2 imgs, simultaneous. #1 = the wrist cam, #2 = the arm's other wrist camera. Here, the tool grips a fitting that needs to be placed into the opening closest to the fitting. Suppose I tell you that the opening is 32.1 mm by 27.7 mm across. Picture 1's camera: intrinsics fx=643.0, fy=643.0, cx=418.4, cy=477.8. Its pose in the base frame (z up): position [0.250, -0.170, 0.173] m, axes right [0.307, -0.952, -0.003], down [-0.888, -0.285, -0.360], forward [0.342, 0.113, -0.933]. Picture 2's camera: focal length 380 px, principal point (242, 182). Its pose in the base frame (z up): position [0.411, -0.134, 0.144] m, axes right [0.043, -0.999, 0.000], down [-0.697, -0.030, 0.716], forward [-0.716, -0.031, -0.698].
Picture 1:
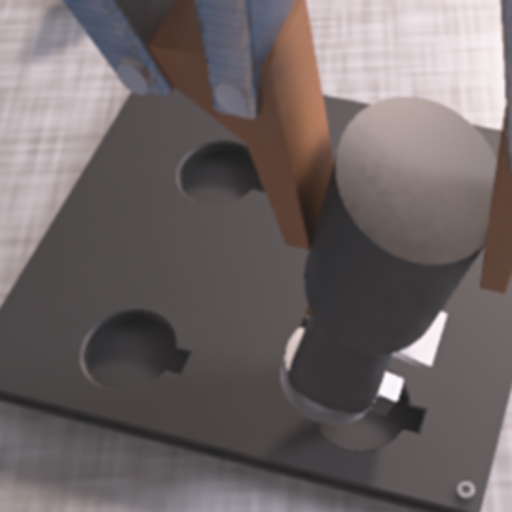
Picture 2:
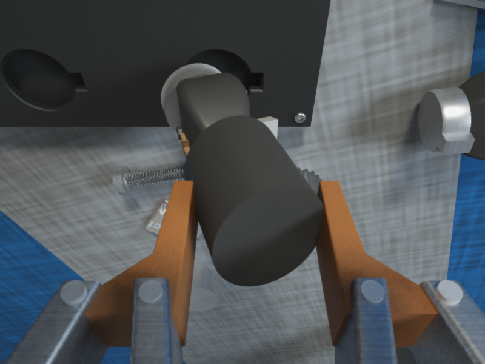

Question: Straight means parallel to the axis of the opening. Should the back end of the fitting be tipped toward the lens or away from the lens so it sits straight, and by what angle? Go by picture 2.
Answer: Away from the lens, 7°

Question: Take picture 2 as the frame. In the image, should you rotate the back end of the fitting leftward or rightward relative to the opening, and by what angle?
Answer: Leftward, 18°

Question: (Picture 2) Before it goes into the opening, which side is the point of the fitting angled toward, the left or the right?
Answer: It's angled toward the left.
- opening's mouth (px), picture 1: (361, 406)
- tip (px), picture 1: (329, 381)
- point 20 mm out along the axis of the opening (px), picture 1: (354, 371)
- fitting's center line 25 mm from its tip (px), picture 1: (350, 335)
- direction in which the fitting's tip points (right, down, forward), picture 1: [-0.33, 0.32, 0.89]
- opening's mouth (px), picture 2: (217, 82)
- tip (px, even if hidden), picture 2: (195, 95)
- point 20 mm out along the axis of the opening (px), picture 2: (215, 110)
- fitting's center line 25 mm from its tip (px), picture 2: (212, 128)
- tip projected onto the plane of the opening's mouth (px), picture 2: (197, 81)
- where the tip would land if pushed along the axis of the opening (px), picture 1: (333, 398)

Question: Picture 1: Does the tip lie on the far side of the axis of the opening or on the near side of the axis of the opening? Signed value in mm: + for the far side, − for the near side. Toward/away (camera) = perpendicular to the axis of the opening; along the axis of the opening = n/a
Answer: 4.3

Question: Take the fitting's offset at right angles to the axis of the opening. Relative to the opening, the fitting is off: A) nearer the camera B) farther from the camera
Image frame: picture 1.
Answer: B
